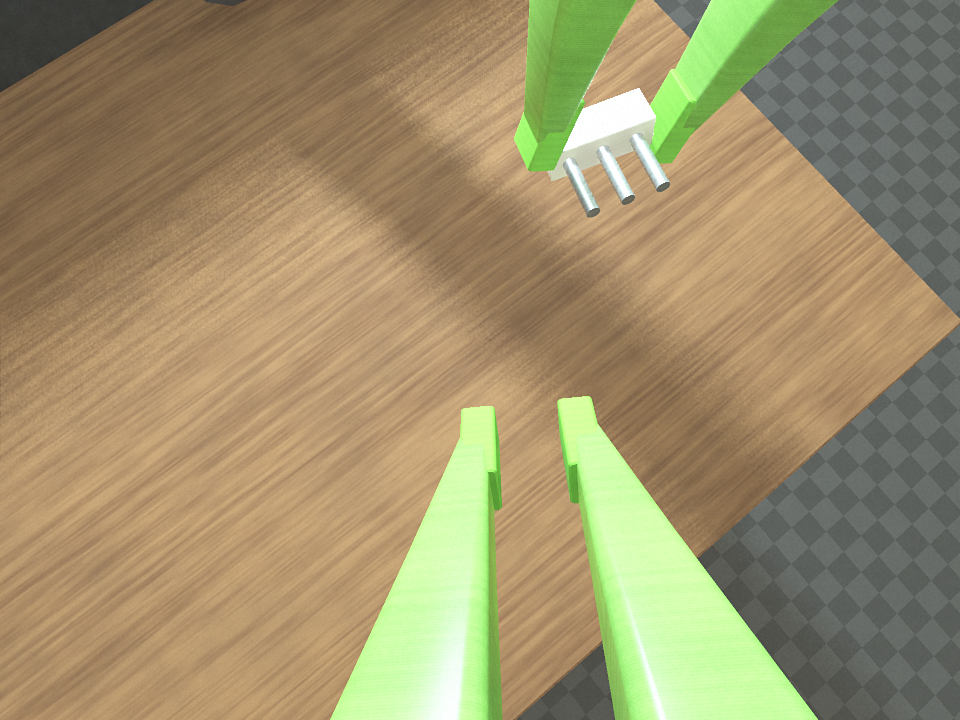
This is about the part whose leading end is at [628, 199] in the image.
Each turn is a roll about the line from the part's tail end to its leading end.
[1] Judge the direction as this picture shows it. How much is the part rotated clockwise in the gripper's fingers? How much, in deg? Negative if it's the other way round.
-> -24.0

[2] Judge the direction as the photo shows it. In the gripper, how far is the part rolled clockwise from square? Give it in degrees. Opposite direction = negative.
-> -24.0

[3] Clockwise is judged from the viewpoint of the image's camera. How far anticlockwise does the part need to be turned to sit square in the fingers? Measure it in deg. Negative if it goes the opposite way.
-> -24.0
